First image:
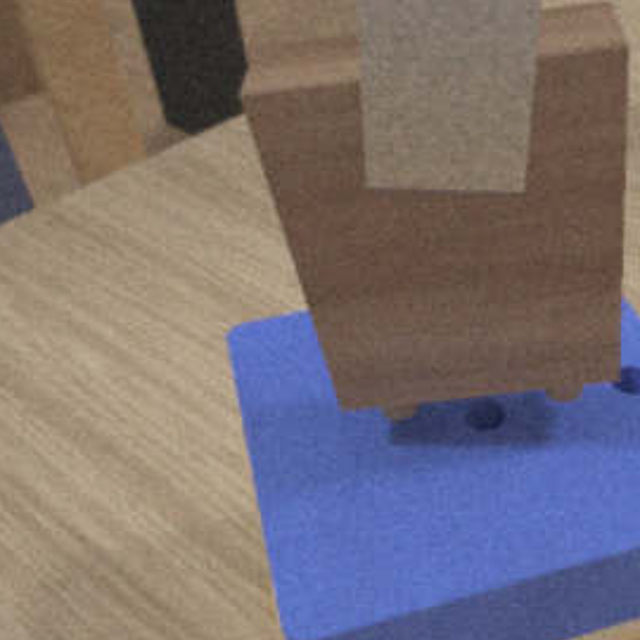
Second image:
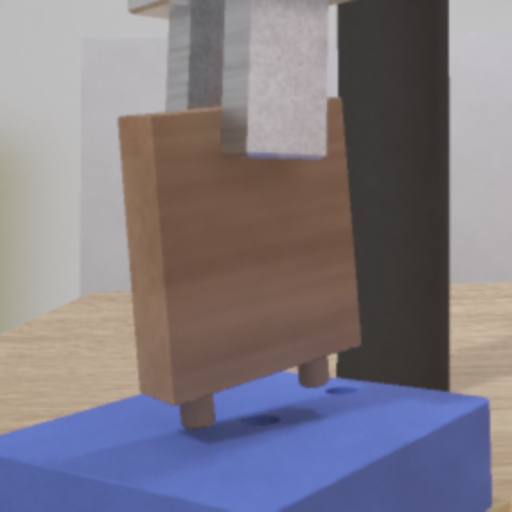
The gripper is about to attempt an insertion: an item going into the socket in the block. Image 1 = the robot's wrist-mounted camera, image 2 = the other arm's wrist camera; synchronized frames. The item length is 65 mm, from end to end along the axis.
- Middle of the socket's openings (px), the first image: (559,396)
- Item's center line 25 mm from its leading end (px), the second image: (250,288)
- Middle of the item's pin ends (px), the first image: (482,399)
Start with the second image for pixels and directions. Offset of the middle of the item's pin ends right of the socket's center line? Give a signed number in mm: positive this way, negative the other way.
-9.9
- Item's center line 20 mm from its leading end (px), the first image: (470,316)
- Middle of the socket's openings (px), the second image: (303,404)
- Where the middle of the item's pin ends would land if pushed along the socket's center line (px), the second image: (259,420)
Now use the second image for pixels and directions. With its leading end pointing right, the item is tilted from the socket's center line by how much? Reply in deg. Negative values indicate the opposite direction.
4
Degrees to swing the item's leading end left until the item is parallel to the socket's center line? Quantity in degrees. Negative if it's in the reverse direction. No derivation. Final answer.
4
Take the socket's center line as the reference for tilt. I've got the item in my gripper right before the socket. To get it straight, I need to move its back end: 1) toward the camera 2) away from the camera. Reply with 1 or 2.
2
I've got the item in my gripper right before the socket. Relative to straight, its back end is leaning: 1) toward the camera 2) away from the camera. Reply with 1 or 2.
1
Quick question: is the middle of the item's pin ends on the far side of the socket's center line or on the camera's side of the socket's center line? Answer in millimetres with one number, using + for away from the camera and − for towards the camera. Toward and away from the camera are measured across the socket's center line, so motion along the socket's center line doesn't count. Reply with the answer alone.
-12.0
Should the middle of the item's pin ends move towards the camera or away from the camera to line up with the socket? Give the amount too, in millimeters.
12.0 mm away
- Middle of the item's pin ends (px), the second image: (259,403)
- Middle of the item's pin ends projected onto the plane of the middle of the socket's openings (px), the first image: (482,414)
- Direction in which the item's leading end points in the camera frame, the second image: [0.08, 1.00, 0.00]
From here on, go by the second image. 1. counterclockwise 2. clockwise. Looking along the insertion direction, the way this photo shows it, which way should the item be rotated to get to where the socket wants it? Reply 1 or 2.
1
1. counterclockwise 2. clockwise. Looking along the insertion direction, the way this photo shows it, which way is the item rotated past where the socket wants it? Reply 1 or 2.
2
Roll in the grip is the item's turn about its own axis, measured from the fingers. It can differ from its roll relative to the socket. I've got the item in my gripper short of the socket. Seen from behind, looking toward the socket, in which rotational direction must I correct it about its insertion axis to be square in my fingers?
Clockwise
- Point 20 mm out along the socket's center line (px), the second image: (302,316)
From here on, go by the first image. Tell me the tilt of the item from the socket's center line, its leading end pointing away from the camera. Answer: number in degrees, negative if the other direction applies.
2
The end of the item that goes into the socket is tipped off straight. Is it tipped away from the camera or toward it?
away
